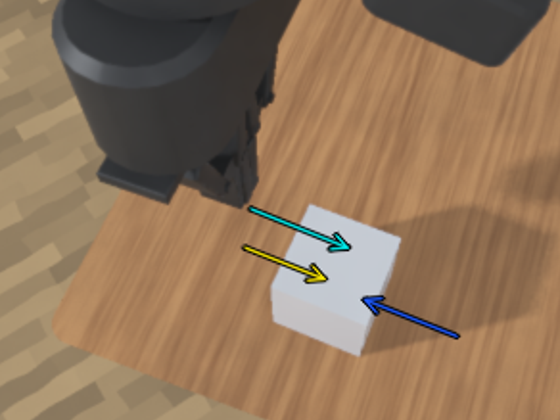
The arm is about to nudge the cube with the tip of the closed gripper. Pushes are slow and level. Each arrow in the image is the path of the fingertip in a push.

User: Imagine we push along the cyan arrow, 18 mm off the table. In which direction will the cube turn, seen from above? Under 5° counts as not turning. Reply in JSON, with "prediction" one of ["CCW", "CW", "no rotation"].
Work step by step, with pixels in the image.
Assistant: The push goes from (250, 208) to (347, 247).
In the image, it goes mostly right.
The center of mass is at (334, 281).
The push's line passes above the center of mass.
Pushing right, above the center of mass, turns it clockwise.
Answer: {"prediction": "CW"}
